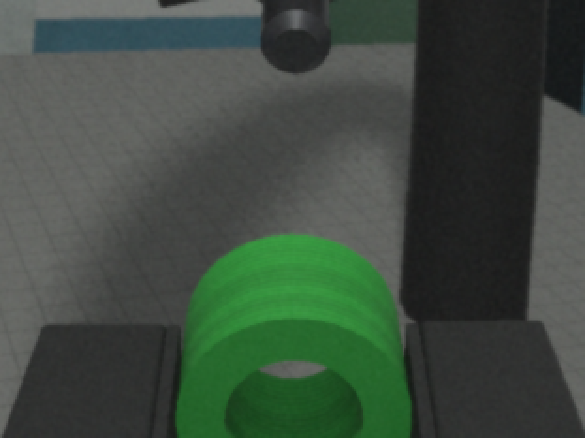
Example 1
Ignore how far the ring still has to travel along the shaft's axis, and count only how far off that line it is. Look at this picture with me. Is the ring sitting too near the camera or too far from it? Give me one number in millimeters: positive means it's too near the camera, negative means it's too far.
-6 mm
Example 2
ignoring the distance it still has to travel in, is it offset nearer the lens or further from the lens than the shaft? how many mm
further from the lens, 6 mm
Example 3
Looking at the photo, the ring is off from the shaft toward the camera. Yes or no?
No
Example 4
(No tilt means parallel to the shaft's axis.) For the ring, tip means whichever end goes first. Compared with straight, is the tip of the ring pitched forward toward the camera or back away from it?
The tip is pitched back away from the camera.
